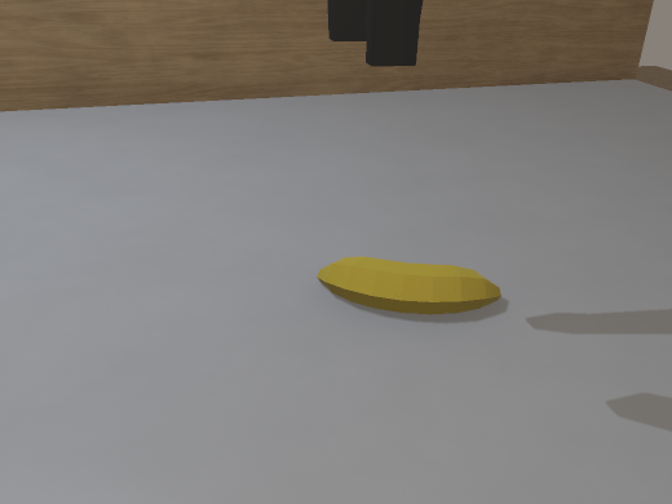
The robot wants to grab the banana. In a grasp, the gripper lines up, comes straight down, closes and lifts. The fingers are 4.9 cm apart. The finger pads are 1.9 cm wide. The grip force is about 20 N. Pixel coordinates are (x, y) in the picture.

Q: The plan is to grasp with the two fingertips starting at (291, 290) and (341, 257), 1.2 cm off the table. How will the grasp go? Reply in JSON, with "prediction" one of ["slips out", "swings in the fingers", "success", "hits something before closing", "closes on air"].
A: {"prediction": "slips out"}
